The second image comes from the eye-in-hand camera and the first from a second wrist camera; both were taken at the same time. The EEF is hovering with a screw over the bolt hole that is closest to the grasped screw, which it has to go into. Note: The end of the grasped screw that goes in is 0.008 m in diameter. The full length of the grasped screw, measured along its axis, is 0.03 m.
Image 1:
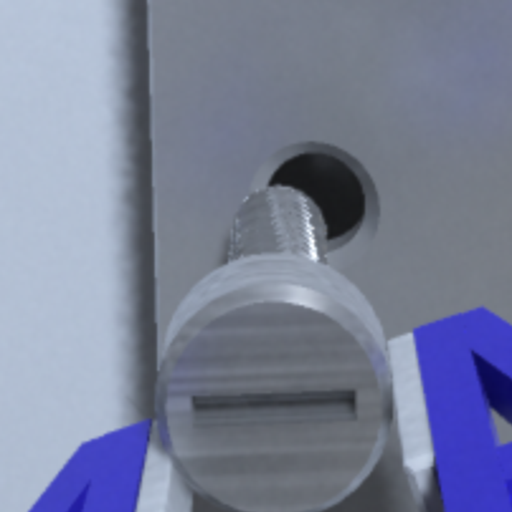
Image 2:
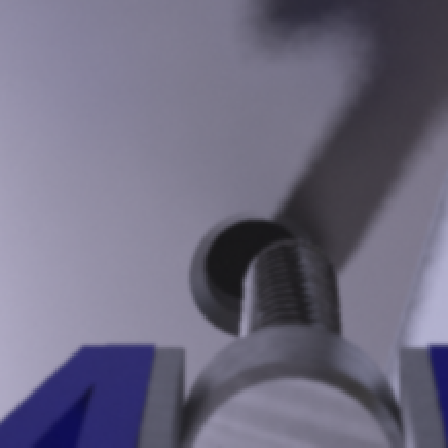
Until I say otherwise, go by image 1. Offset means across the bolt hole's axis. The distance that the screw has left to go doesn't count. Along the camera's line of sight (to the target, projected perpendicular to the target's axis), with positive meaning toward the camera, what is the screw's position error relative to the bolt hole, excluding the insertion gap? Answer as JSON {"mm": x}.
{"mm": -1.9}
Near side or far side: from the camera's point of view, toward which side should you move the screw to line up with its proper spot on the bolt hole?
Near side
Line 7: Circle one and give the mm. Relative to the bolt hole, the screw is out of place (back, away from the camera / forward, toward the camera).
Back, away from the camera, 1.9 mm
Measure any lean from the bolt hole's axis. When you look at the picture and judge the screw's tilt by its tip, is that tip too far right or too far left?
The tip is too far left.
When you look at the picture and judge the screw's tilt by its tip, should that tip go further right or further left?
The tip should go further right.
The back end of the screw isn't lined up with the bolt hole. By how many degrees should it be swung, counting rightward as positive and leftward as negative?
-6°
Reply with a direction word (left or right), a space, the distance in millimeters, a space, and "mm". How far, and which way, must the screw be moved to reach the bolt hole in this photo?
right 2.2 mm
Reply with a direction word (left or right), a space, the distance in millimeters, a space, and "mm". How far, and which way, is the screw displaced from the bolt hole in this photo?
left 2.2 mm
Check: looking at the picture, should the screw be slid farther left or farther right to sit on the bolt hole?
Farther right
